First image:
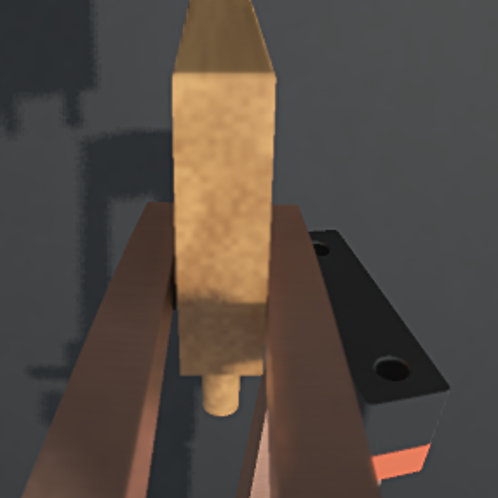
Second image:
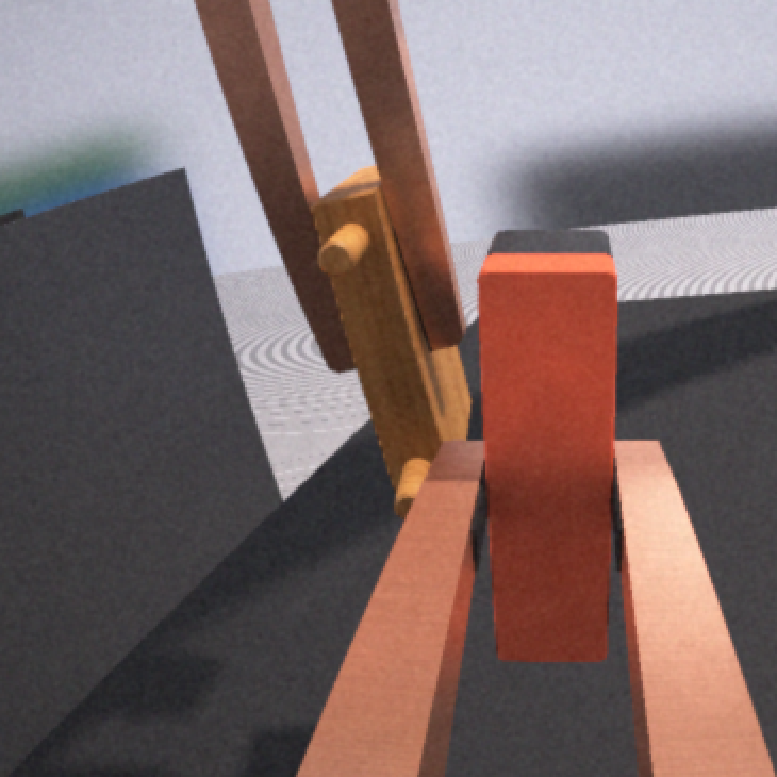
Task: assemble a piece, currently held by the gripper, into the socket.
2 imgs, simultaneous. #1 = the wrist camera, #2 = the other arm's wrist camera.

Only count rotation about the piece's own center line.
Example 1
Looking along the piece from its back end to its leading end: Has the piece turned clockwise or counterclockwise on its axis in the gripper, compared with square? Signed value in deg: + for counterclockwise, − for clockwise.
2
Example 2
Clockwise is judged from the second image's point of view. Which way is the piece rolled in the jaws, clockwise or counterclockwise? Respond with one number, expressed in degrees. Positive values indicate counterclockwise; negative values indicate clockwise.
-2
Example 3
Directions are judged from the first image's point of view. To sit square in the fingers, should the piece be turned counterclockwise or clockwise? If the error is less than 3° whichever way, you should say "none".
none
